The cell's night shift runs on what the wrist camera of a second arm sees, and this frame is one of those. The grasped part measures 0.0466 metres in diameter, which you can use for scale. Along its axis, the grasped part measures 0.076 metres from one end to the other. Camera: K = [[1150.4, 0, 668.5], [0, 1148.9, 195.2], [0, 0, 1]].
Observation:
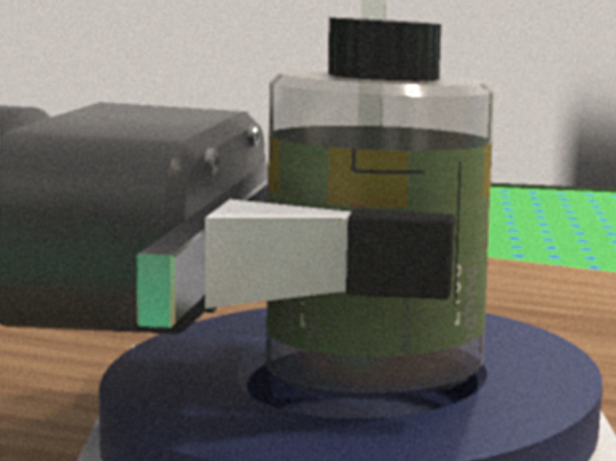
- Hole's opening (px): (365, 371)
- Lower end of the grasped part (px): (377, 367)
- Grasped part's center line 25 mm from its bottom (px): (379, 257)
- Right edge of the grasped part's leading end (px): (473, 366)
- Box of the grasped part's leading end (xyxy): [276, 340, 473, 398]
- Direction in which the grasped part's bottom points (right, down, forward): [-0.06, 0.99, 0.15]
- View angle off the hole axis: 70 degrees
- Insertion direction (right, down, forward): [-0.08, 0.98, 0.19]
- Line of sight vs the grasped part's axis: 73 degrees
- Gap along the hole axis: 2.6 mm
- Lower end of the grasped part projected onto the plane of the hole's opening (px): (376, 378)
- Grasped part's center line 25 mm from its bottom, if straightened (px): (380, 258)

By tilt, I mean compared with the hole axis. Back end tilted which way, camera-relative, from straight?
Away from the camera.

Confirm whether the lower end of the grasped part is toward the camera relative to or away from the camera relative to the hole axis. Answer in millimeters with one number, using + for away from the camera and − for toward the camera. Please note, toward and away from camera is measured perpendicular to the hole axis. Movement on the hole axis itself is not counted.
-4.3
